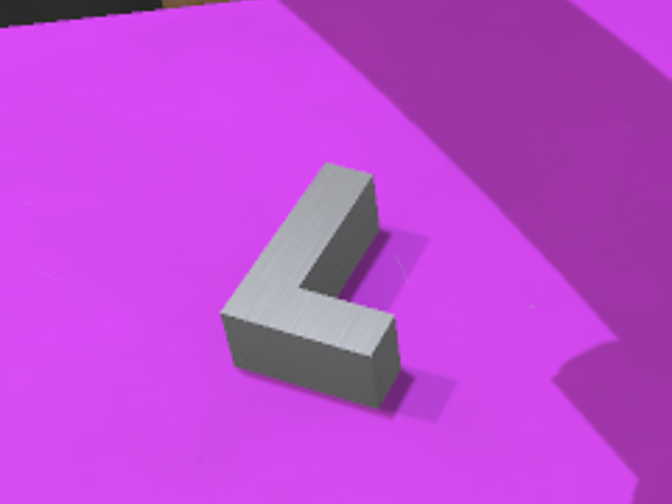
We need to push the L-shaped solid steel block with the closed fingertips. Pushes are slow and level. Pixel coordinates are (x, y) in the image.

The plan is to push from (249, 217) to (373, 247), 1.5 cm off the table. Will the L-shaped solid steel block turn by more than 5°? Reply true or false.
true
